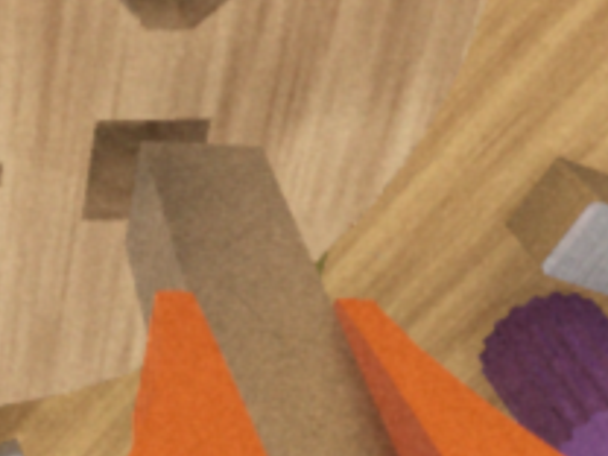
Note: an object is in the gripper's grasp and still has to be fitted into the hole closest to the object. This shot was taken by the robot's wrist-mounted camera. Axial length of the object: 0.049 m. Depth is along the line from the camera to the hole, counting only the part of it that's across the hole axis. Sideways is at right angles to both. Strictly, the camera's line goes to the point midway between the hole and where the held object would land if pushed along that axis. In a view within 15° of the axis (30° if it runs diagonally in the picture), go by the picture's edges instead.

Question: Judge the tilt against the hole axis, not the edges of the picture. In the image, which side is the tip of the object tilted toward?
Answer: Right
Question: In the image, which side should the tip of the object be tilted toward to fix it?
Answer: Left
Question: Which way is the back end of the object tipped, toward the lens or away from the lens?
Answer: Toward the lens
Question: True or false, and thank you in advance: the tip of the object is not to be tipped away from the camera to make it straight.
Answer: True
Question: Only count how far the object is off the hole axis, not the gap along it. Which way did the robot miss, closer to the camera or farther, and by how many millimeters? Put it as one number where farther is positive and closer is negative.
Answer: -2 mm
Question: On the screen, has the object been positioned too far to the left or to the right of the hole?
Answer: It has been positioned too far to the right.
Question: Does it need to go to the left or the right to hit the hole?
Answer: left
